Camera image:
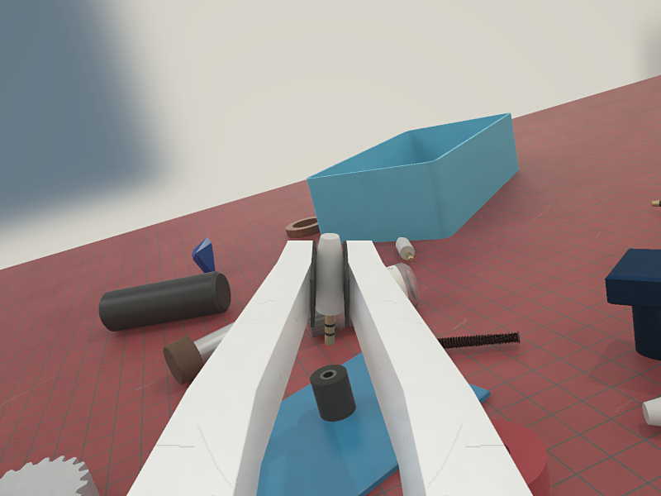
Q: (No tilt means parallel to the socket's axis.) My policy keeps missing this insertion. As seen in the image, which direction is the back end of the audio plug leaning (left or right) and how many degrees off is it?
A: Right, 12.8 degrees
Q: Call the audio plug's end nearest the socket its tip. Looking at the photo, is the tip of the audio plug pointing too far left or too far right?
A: It's pointing too far left.
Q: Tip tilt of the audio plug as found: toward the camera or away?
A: As found, the tip is tilted 7.2° away from the camera.
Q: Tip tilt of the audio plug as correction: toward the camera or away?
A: As correction, the tip should be tilted 7.2° toward the camera.
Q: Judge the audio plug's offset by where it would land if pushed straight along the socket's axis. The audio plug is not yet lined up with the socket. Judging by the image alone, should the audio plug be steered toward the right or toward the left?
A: Toward the left
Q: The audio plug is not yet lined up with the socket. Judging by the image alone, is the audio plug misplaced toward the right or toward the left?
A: Toward the right
